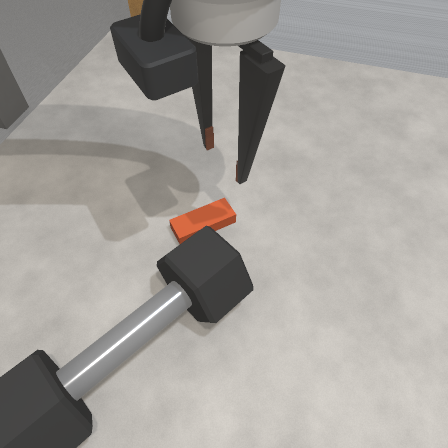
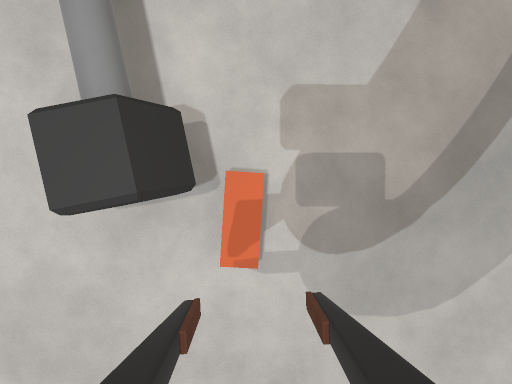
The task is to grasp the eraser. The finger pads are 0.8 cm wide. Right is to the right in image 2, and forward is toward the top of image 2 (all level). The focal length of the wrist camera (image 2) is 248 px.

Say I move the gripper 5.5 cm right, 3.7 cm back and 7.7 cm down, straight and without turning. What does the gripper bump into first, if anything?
The table

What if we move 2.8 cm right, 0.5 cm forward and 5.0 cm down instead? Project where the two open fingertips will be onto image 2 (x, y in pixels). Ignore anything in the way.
[260, 258] and [330, 254]

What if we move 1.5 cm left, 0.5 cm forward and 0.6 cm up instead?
[158, 302] and [270, 295]
